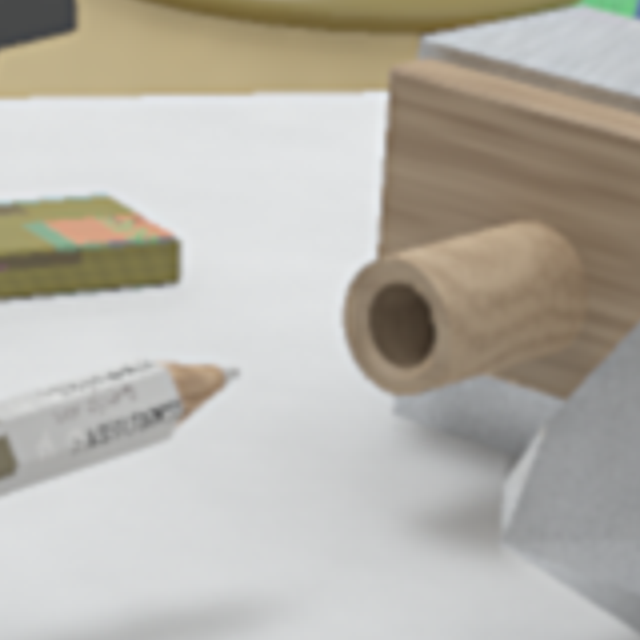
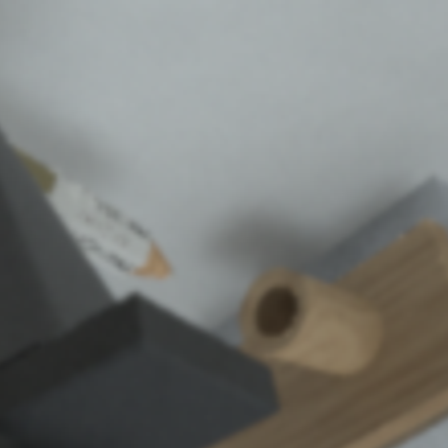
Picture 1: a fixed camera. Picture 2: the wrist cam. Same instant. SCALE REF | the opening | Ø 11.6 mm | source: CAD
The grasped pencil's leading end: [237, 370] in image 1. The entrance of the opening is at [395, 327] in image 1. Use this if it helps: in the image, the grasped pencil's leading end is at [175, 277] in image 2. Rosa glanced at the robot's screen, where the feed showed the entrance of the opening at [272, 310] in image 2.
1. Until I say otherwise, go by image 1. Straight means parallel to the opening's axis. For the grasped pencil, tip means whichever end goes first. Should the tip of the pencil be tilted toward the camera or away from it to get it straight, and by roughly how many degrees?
Away from the camera, 8.0°
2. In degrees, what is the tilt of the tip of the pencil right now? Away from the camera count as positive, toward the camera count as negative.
-8.0°
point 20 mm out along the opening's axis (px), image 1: [294, 355]
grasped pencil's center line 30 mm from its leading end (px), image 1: [50, 432]
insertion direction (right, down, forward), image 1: [0.61, -0.26, 0.75]
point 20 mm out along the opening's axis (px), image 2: [211, 289]
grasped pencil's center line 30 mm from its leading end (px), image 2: [71, 213]
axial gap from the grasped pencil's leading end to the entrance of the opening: 30.8 mm
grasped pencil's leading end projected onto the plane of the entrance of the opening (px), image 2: [272, 310]
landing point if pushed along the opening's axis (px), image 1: [396, 326]
